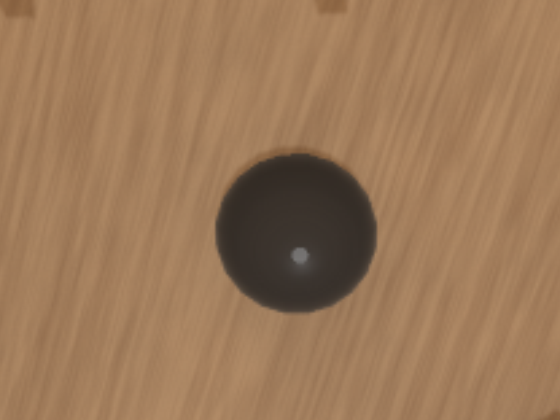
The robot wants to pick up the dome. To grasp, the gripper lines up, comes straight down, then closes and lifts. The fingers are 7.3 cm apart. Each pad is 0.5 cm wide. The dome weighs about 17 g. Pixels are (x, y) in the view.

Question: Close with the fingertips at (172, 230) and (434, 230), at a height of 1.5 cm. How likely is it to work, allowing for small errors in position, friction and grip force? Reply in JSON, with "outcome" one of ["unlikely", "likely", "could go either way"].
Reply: {"outcome": "unlikely"}
